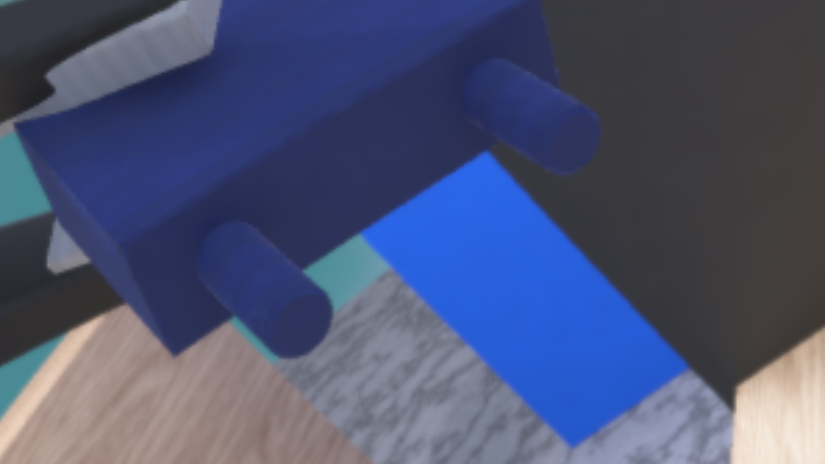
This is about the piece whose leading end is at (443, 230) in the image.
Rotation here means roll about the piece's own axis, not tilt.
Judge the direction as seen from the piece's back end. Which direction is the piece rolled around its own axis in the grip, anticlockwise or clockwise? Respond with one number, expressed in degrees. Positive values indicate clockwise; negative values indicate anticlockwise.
-15
